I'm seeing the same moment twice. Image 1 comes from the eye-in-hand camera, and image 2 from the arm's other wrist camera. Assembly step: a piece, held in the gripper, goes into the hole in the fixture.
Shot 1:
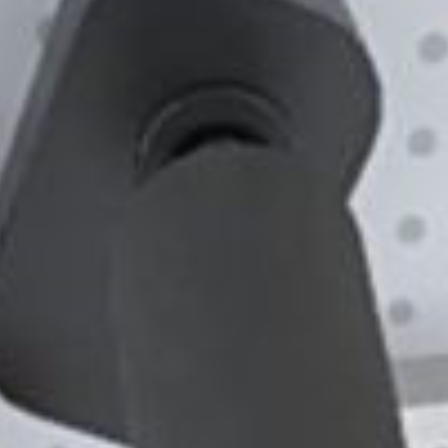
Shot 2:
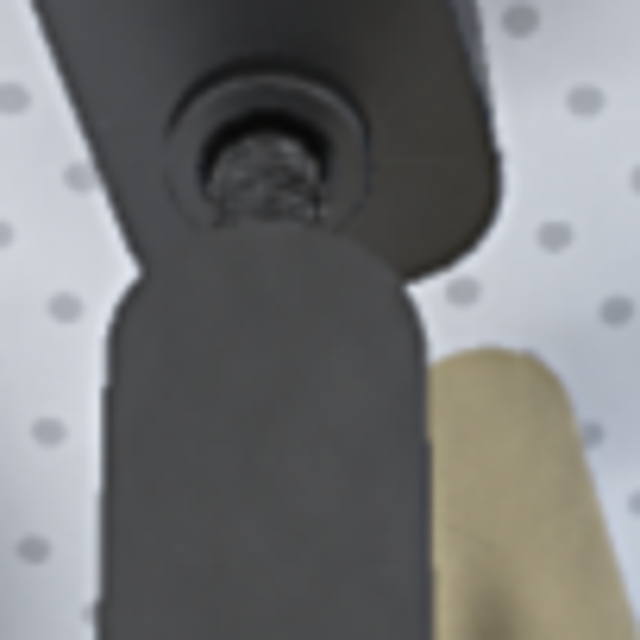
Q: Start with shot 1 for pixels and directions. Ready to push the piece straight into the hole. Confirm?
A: Yes. It's lined up and straight, so guide it straight in.
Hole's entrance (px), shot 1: [220, 174]
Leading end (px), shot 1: [221, 183]
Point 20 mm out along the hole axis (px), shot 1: [235, 247]
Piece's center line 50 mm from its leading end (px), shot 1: [260, 400]
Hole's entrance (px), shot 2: [268, 169]
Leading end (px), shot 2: [266, 181]
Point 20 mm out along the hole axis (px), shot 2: [266, 312]
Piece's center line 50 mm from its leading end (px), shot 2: [265, 609]
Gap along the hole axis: 0.0021 m
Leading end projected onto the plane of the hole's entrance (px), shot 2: [266, 167]
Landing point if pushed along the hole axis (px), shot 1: [220, 176]
